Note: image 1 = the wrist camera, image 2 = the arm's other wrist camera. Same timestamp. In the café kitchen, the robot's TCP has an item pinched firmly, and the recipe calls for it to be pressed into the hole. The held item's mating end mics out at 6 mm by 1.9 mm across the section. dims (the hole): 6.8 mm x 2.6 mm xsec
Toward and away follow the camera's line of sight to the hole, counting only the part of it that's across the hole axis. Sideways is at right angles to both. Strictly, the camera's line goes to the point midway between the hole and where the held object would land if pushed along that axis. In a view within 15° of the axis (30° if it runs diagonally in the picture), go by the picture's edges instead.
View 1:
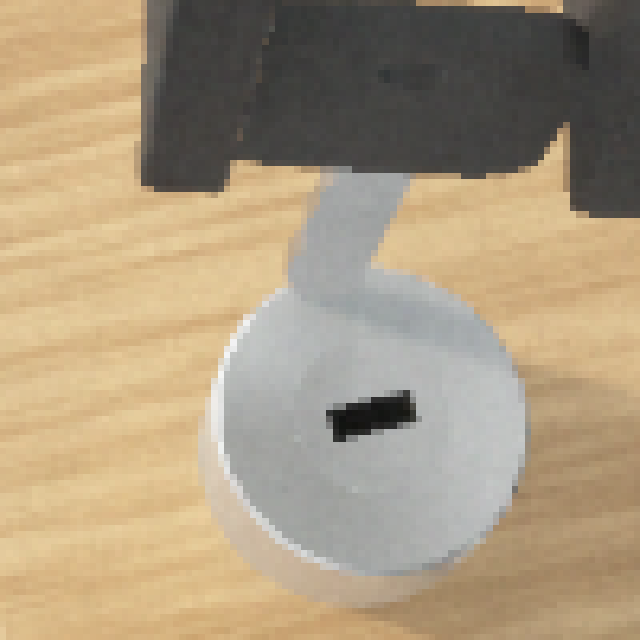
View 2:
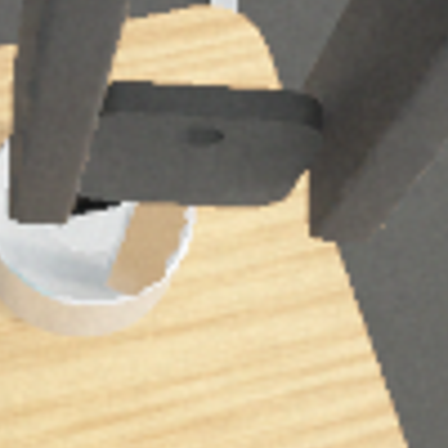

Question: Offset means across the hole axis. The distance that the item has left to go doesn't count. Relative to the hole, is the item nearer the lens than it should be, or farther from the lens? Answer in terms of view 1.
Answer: Farther
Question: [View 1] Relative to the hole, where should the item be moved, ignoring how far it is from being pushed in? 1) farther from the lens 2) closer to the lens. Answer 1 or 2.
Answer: 2
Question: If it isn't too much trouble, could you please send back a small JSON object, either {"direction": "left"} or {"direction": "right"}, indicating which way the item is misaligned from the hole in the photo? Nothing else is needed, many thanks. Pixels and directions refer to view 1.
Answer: {"direction": "left"}
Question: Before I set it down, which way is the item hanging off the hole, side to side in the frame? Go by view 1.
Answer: Left
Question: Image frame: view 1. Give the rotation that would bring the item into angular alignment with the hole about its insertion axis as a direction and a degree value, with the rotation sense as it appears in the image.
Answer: anticlockwise 17 deg
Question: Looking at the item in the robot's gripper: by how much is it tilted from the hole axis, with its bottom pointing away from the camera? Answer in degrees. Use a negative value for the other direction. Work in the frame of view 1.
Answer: 0
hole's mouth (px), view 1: (372, 415)
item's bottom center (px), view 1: (312, 288)
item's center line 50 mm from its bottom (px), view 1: (424, 30)
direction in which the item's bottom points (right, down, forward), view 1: [-0.02, 0.38, 0.92]
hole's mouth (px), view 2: (89, 202)
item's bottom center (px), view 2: (129, 286)
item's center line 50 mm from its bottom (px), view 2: (207, 104)
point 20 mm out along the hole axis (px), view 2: (110, 133)
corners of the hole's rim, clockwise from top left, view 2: (57, 198), (114, 185), (120, 206), (63, 219)
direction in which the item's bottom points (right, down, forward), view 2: [-0.02, 0.38, 0.92]
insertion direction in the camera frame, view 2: [-0.02, 0.38, 0.92]
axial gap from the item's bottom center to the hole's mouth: 0.2 mm
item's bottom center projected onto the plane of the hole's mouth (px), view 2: (129, 287)
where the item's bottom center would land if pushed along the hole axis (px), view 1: (312, 289)
